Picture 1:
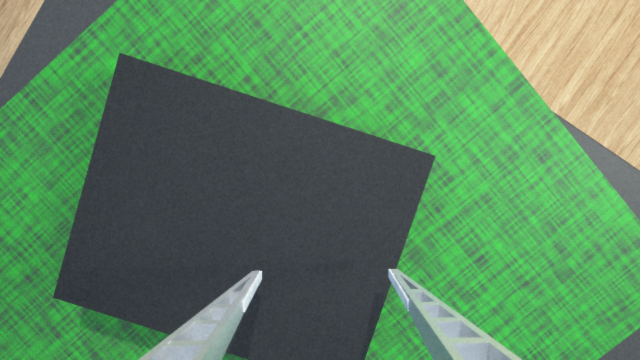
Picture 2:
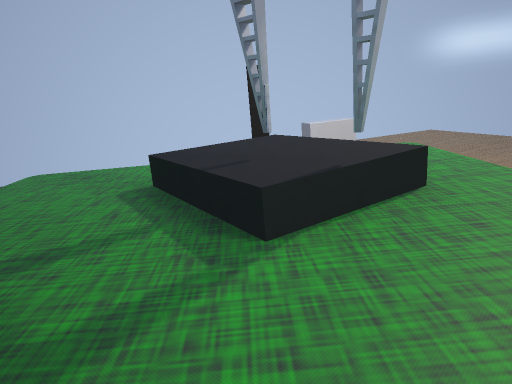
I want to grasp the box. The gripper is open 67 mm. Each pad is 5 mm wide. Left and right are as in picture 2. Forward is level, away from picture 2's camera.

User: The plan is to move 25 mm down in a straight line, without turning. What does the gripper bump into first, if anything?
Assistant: The box
